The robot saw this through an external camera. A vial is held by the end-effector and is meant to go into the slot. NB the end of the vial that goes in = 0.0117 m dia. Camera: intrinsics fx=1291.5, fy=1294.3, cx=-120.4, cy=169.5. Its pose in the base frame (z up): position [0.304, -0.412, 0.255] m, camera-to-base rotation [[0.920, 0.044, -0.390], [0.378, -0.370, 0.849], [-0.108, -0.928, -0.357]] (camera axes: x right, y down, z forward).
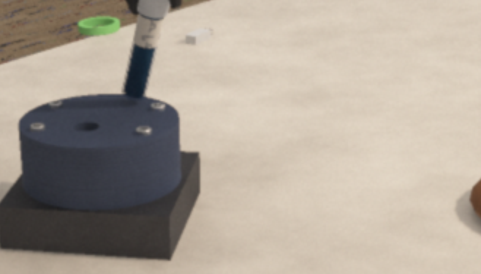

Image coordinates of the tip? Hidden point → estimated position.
[133, 95]
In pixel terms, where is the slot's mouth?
[86, 126]
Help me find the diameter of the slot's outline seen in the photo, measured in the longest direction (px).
27 px
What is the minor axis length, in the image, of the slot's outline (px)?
9 px
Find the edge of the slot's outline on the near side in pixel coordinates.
[86, 131]
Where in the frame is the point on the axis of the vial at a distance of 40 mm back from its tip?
[150, 19]
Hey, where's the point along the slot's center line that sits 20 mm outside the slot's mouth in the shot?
[84, 85]
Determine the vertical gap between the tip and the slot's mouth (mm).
4.1 mm
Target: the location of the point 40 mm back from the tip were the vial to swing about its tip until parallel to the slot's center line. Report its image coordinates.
[130, 13]
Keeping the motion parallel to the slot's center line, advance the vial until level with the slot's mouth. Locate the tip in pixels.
[133, 103]
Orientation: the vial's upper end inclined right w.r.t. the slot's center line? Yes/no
yes
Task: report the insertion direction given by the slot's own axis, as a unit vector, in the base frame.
[0.00, 0.00, -1.00]
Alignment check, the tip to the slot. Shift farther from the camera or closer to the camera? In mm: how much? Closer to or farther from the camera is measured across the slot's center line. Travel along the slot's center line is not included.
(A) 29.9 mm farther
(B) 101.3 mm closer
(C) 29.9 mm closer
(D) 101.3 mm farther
C
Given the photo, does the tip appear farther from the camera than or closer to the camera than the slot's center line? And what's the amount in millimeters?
farther, 29.9 mm
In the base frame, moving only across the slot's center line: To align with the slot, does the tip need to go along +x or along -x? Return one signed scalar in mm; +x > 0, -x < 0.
-14.6
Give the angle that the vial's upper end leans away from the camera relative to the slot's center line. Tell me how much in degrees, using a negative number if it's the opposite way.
-10
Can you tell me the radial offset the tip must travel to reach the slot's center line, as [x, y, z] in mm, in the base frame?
[-14.6, -34.3, 0.0]
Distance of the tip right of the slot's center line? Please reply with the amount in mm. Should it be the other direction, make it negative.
22.4
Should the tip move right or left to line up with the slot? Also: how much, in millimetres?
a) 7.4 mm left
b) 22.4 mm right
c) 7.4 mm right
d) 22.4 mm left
d
